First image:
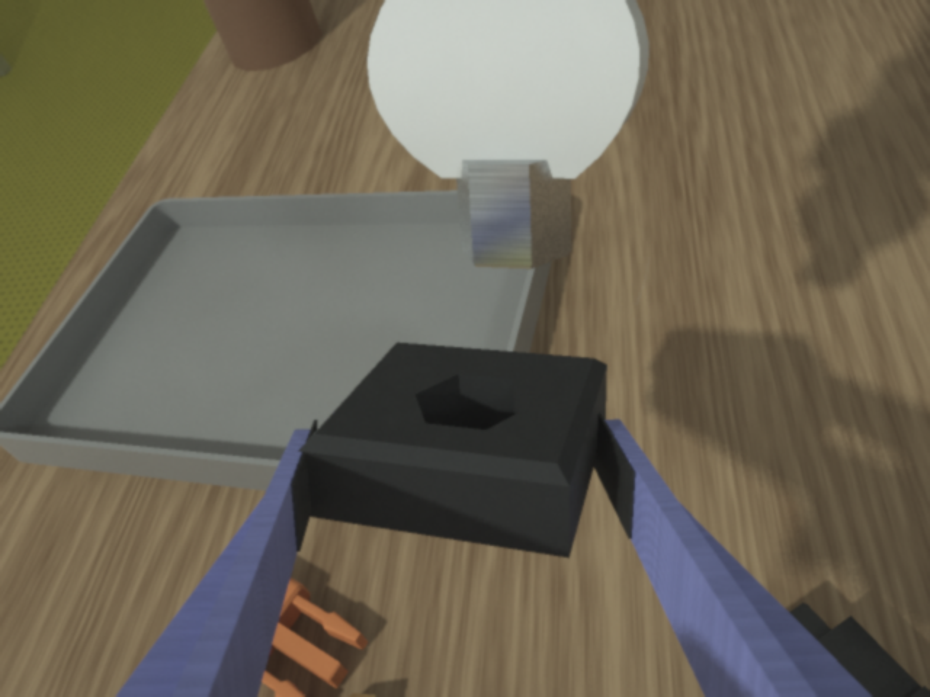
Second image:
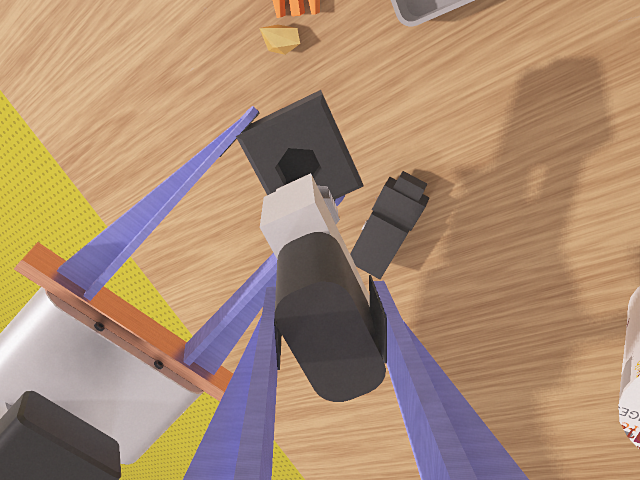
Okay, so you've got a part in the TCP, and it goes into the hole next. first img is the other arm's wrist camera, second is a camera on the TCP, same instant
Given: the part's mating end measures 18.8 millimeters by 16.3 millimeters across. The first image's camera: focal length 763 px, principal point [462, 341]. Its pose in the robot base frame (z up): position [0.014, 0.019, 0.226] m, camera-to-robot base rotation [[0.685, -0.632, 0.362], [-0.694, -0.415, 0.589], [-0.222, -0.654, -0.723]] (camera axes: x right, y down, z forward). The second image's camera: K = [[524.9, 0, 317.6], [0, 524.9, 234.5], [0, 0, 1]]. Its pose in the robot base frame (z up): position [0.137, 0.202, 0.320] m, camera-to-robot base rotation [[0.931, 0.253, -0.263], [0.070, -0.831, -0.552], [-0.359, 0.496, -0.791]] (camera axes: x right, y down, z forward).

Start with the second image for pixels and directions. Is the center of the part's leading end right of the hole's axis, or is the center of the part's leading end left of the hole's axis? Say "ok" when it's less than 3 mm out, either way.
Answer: right
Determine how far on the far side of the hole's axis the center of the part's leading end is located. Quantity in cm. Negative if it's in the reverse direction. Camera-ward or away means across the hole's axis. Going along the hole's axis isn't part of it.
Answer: +0.68
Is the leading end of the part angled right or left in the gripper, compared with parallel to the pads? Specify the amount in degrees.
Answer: 0°
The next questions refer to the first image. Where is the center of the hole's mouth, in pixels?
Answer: [471, 400]
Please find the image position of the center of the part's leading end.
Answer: [515, 253]
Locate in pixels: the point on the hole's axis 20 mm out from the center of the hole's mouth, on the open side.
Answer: [465, 297]
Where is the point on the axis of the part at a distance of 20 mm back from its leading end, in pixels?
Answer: [510, 129]
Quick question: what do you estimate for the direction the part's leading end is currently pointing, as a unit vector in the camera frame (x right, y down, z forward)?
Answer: [0.06, 0.91, 0.40]
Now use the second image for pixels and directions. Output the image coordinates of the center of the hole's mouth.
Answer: [298, 169]
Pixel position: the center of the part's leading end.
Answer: [313, 203]
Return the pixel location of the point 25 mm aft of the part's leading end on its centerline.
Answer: [316, 226]
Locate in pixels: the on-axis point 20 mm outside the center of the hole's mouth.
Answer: [299, 183]
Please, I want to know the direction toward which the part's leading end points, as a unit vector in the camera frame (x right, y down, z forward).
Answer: [-0.05, -0.39, 0.92]
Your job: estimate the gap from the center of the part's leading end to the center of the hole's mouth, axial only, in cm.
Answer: 2.74
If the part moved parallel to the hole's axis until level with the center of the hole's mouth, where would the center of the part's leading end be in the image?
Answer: [311, 182]
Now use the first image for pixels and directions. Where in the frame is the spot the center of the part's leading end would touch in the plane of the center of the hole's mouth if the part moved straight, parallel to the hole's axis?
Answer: [519, 397]
